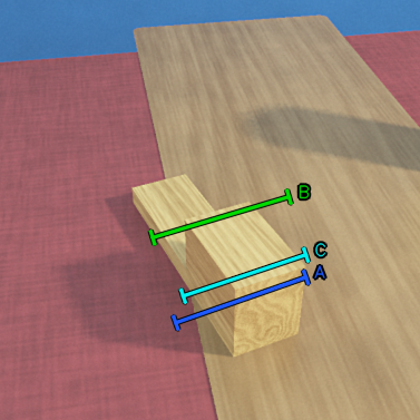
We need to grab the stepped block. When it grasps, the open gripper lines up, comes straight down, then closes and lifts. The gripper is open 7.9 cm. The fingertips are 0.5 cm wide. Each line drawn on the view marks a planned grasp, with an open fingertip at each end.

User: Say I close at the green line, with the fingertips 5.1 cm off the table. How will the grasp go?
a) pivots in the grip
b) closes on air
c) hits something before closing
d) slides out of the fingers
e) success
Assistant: b
